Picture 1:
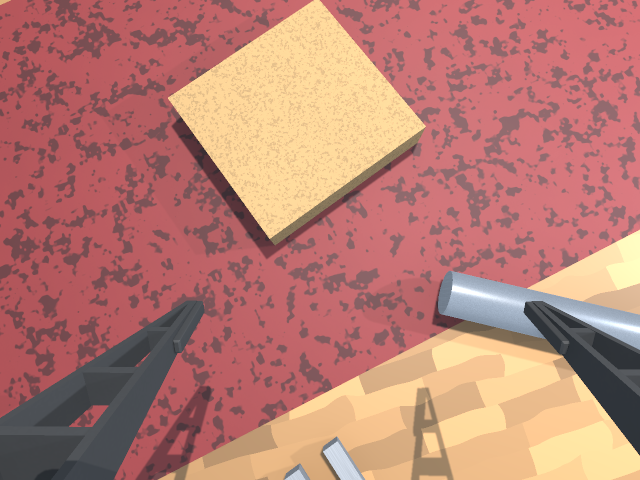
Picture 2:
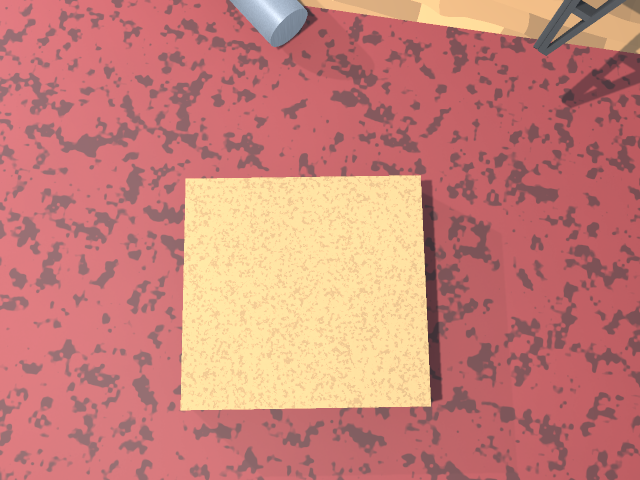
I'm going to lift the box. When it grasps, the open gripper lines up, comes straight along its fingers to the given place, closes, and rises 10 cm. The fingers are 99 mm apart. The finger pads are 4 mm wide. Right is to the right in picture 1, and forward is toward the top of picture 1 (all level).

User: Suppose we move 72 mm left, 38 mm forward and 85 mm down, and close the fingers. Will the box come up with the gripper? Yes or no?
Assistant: No

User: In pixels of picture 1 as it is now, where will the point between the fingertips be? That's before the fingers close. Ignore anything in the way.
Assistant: (213, 235)

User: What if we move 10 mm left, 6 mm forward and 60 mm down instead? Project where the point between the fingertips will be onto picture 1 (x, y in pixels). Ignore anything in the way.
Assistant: (329, 295)

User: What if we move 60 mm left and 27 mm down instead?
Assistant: (198, 307)
